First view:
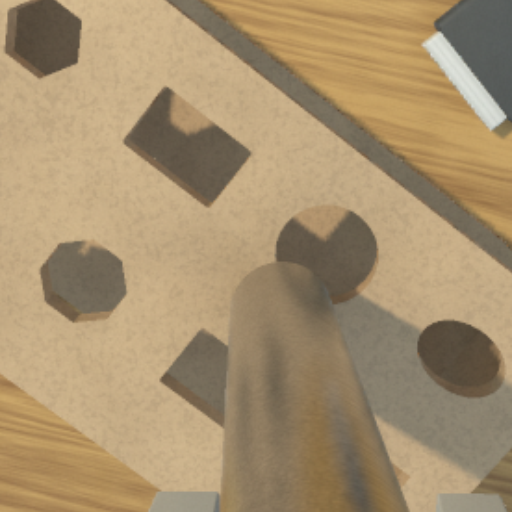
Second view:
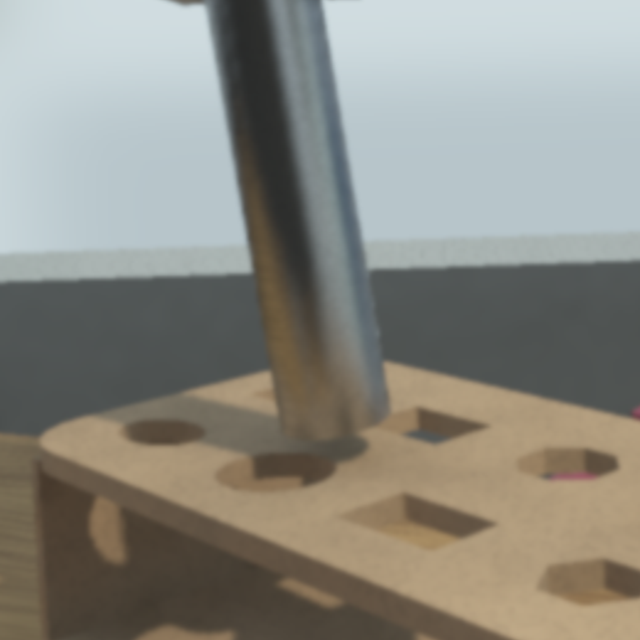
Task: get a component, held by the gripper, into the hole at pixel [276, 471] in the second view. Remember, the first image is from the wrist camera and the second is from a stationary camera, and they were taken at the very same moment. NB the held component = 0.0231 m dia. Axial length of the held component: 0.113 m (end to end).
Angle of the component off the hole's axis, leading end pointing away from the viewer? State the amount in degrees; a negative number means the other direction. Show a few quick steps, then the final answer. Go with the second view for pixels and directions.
If it were straight, the component would be seen about 74° from end-on
It's seen about 72° from end-on
Its tail end leans 74 - 72 = 2° toward the viewer, so its leading end points away from the viewer
=> +2

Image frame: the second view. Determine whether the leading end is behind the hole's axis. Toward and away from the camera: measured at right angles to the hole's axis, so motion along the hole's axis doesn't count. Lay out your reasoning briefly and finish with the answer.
The second view: leading end at x=336, y=418, hole at x=276, y=471
The first view: leading end at x=280, y=311, hole at x=326, y=255
Let g be the gap along the axis, d the offset away from the second view's camera, and s the offset to the right in the second view
s ≈ 12.6 mm
In the second view it looks 9.7 mm out along the axis: 0.95 g + 0.31 d - 0.01 s = 9.7
In the first view it looks 12.8 mm out along the axis: 0.31 g + 0.92 d + 0.23 s = 12.8
Solving: g = 7.7 mm, d = 8.2 mm
=> Yes

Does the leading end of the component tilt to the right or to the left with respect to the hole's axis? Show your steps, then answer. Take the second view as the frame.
Leading end at x=336, y=418
50 mm back along its center line: x=294, y=182
If it were straight, that would be at x=325, y=177
The difference has a component of 31.1 px to the left
At about 4.96 px/mm, that's 31.1 / 4.96 = 6.3 mm
Its tail end leans asin(6.3 / 50) = 7° that way, so its leading end points to the right
=> Right
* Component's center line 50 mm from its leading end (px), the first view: x=296, y=410
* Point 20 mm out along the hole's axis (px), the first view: x=326, y=285
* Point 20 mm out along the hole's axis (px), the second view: x=271, y=373
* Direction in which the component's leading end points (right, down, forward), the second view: [0.16, 0.98, 0.14]
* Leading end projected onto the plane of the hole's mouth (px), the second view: x=337, y=454
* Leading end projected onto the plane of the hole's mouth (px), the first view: x=282, y=299

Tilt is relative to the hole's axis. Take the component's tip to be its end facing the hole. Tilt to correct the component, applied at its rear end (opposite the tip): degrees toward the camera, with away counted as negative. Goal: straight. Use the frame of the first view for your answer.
-4°
